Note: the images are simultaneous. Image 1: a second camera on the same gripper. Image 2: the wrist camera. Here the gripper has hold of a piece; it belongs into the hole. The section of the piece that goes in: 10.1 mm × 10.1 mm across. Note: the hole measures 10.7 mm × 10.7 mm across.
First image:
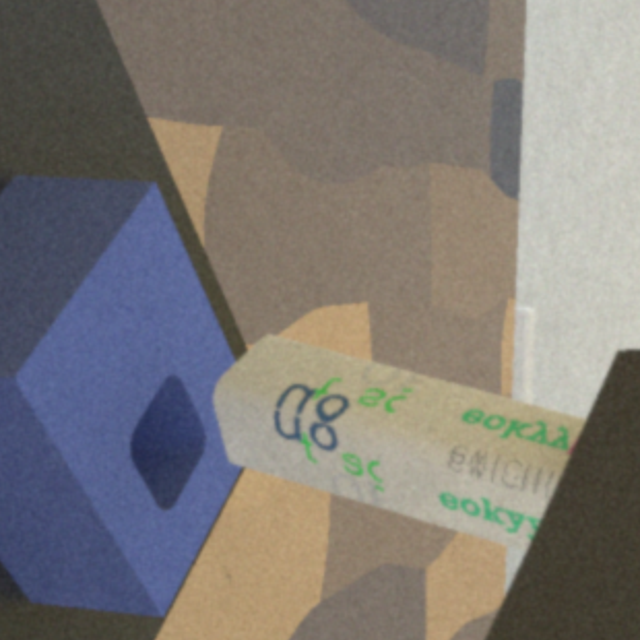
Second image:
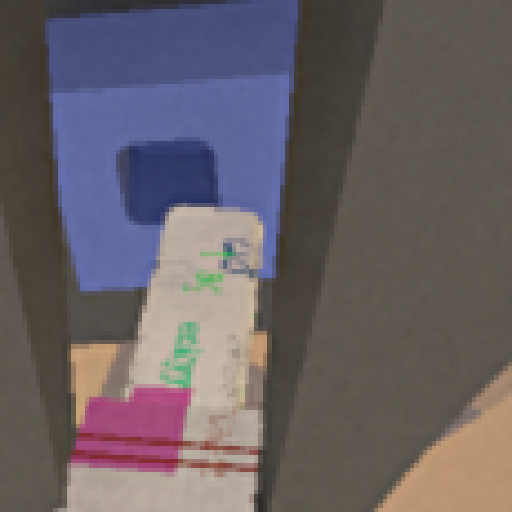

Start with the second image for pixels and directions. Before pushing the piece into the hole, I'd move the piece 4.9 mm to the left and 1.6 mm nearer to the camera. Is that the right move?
No. Swing the piece's rear end 4.8° to the right and 10.0° further from the camera, pivoting on its tip. Turn it 7.8° anticlockwise, as seen from its rear end. Then make that move, and push it straight in.
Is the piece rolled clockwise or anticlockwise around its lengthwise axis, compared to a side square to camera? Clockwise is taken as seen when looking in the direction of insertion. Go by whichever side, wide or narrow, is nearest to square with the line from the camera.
anticlockwise
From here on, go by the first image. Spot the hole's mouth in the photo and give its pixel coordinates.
(169, 442)
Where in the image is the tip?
(253, 399)
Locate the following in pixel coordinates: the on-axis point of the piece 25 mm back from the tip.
(493, 467)
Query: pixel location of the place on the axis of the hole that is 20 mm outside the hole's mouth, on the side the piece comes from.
(364, 459)
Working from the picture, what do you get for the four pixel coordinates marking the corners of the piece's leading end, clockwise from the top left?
(209, 387), (274, 326), (292, 409), (231, 472)
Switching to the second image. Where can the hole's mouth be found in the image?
(168, 184)
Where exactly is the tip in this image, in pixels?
(212, 253)
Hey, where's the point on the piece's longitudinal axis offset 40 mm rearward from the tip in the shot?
(170, 487)
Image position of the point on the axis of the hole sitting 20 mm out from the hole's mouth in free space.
(162, 307)
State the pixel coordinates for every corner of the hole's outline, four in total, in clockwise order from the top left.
(112, 145), (212, 136), (222, 220), (127, 227)
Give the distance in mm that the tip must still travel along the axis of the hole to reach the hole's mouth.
9.3 mm
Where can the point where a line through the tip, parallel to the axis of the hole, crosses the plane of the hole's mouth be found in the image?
(213, 198)
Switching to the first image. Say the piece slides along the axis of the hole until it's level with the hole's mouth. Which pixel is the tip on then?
(162, 392)
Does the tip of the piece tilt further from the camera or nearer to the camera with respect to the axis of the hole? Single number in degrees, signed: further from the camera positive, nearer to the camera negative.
4.5
